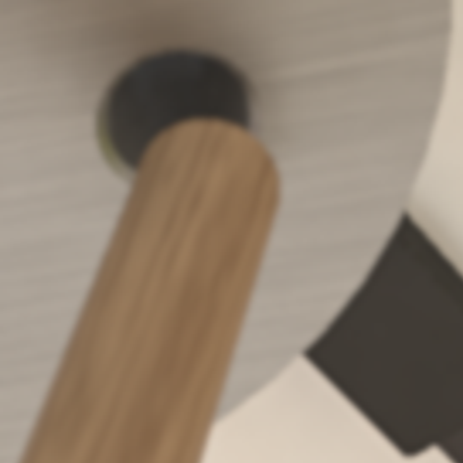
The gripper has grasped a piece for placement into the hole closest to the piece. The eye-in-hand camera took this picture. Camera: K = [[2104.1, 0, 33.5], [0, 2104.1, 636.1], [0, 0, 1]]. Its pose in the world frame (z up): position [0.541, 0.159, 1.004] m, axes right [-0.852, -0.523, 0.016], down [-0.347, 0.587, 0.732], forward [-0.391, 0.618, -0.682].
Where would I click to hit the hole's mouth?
[178, 124]
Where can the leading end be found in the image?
[213, 176]
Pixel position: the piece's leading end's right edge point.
[264, 175]
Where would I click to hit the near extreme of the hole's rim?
[170, 57]
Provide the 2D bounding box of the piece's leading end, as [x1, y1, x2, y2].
[162, 129, 264, 221]
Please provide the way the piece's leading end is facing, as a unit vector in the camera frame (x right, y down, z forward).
[0.24, -0.65, 0.72]
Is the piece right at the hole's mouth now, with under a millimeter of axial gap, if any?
no
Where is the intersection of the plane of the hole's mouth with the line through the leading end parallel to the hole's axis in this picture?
[209, 146]
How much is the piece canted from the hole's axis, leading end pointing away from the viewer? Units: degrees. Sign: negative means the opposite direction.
+2.5
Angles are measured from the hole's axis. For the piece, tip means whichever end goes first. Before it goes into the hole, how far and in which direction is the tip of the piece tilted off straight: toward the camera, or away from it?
2.5° away from the camera
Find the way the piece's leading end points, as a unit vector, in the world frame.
[-0.26, -0.06, -0.96]
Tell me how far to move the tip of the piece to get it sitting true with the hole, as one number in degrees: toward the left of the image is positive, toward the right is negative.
13.4°
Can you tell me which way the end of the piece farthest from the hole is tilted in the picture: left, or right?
Left
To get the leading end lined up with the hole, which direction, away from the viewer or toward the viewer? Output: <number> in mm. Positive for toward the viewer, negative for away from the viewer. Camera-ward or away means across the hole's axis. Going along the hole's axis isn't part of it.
+2.3
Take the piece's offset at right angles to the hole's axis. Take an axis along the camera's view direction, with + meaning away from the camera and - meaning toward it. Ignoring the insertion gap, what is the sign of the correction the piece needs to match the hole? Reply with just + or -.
-
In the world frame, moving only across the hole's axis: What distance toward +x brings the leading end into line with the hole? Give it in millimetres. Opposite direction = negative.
+3.2
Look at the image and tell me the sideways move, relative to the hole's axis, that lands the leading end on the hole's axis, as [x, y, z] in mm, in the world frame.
[3.2, -0.3, -0.2]
